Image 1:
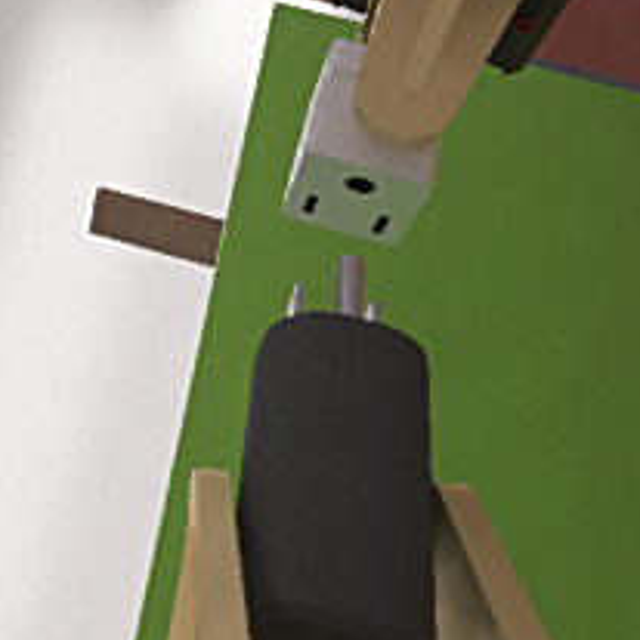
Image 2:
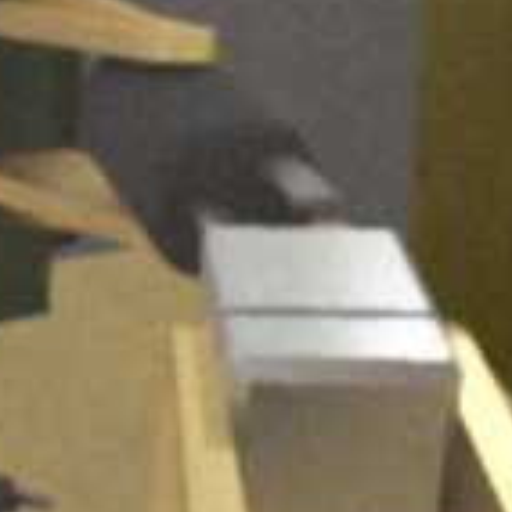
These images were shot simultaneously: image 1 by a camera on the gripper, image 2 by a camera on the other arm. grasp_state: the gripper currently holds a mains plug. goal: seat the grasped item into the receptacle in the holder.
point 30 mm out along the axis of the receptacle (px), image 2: (259, 187)
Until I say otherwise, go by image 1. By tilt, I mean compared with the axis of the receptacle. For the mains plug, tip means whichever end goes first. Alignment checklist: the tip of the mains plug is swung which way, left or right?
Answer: left
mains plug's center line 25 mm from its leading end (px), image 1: (335, 416)
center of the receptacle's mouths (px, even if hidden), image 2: (295, 306)
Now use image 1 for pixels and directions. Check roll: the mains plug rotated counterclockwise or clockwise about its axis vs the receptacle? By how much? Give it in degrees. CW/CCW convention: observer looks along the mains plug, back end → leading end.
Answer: 0°
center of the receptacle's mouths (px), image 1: (352, 201)
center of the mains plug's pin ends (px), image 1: (341, 284)
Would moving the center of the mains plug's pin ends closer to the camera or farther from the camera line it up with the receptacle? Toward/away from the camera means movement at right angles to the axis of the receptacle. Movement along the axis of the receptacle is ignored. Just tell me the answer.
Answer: closer
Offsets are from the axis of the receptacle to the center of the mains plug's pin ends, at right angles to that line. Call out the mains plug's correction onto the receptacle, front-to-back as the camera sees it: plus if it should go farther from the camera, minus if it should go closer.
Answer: -1.0 mm
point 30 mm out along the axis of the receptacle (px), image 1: (316, 360)
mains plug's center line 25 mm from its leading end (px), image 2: (213, 178)
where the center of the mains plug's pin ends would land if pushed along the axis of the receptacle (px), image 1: (359, 205)
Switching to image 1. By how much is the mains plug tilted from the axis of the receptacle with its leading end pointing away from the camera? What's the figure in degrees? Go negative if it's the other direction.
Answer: 14
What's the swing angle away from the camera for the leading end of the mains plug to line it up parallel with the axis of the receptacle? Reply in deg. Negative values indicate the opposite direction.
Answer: -14
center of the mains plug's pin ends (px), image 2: (280, 248)
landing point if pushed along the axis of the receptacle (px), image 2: (301, 316)
